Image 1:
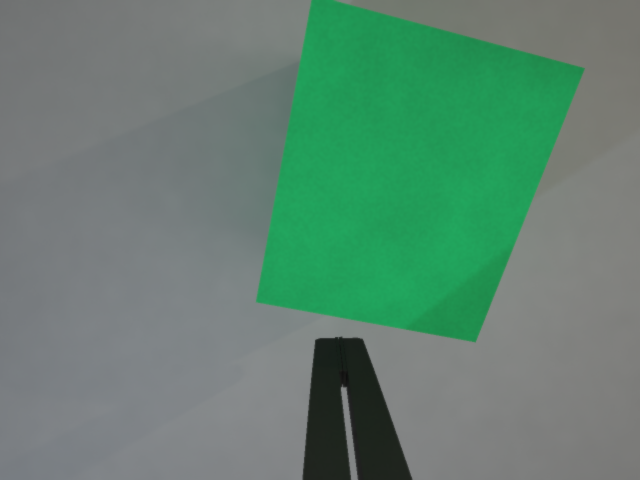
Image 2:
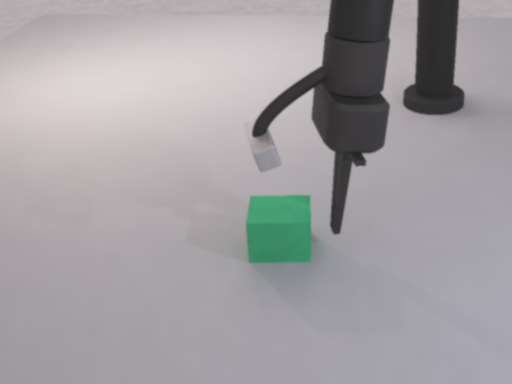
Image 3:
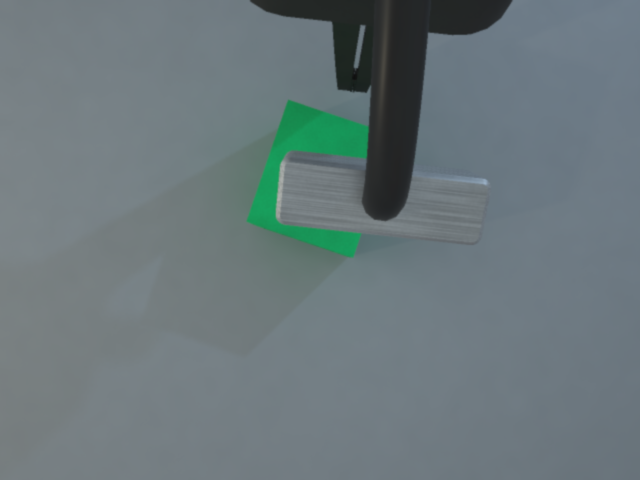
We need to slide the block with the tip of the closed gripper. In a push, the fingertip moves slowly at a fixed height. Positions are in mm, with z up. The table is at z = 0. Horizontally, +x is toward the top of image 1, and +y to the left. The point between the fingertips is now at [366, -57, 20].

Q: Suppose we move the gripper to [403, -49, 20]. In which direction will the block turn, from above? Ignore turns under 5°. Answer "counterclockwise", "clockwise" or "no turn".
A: clockwise

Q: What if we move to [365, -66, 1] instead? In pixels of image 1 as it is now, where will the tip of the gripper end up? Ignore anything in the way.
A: [355, 319]

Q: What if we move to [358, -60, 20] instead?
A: [345, 362]

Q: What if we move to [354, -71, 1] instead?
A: [366, 341]

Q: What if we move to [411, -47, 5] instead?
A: [308, 210]
